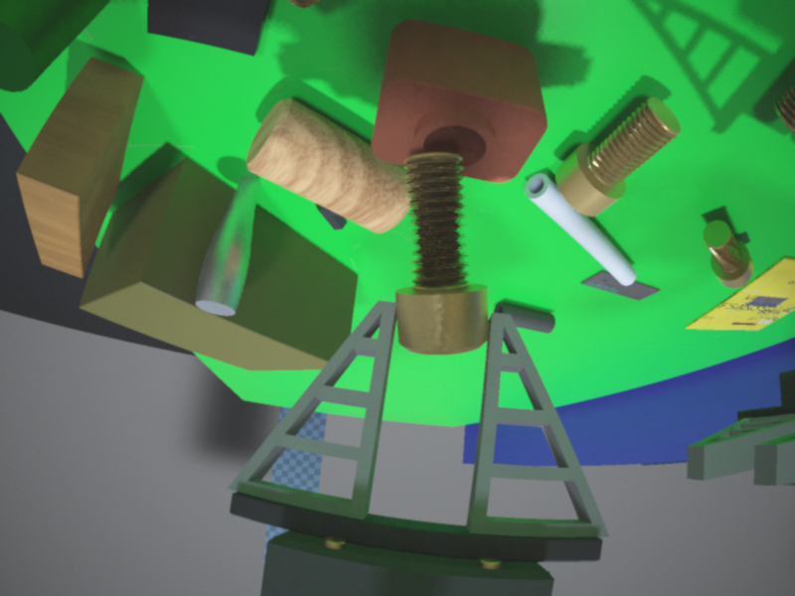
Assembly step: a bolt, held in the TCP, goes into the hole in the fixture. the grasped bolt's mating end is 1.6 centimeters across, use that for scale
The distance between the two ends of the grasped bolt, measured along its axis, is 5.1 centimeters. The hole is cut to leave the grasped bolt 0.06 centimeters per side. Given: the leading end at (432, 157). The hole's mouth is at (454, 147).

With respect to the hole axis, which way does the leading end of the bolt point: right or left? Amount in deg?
6° left
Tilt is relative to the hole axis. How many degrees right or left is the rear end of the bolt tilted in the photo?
6° right.
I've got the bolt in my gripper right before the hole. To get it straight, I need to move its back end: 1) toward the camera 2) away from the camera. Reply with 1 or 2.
1
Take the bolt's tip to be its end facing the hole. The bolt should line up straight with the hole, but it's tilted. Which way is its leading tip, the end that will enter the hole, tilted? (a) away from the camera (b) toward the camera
b
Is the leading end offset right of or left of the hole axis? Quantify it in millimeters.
6 mm left
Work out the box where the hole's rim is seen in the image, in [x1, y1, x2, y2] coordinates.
[423, 125, 486, 167]
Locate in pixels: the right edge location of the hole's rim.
(486, 149)
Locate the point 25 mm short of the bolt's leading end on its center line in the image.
(439, 250)
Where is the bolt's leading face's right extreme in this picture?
(460, 156)
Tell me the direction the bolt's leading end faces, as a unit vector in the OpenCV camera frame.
[-0.06, -0.99, -0.13]
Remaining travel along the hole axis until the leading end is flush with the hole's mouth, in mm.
4 mm
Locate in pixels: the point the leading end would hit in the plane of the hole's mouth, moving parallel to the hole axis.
(433, 146)
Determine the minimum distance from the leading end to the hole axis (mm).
6
